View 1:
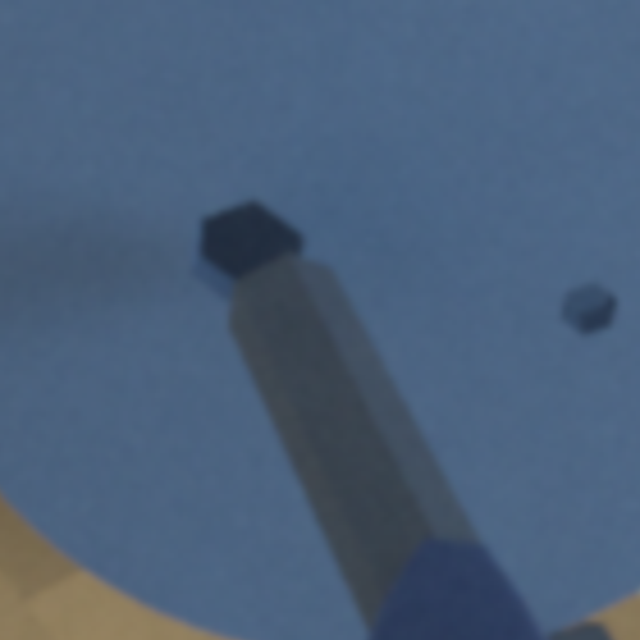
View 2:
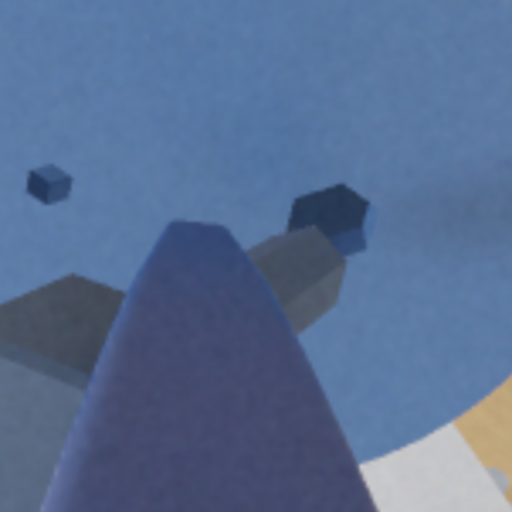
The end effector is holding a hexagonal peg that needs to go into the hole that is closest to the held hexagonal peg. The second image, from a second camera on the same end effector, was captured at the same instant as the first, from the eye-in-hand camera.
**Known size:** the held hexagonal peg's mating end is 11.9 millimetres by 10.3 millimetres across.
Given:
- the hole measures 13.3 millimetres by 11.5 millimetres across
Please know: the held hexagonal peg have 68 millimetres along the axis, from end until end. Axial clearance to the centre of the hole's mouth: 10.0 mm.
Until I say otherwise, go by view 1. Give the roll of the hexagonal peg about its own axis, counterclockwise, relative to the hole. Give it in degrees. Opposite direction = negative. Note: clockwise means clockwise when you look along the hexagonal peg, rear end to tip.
2
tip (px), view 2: (304, 270)
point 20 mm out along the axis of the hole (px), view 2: (347, 319)
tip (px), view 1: (279, 296)

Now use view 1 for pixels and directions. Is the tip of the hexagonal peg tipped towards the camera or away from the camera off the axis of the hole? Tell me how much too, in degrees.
16° towards

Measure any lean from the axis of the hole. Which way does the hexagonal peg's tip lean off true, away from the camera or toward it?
Toward
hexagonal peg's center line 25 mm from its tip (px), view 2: (228, 321)

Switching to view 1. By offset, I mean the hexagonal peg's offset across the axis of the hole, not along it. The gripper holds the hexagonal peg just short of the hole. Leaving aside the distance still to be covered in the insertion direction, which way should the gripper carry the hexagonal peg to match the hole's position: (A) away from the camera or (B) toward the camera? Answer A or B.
A
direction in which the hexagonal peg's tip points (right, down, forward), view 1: [-0.41, -0.63, 0.66]
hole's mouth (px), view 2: (331, 224)

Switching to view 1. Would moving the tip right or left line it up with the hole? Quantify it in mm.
4.3 mm left

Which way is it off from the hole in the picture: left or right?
Right
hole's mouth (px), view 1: (247, 255)
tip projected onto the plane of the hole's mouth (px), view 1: (288, 255)
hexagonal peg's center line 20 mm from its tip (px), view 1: (354, 445)
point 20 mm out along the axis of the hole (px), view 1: (222, 342)
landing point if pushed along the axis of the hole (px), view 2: (298, 225)

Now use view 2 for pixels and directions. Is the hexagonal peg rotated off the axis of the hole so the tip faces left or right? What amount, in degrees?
20° right

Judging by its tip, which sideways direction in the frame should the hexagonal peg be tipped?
Left
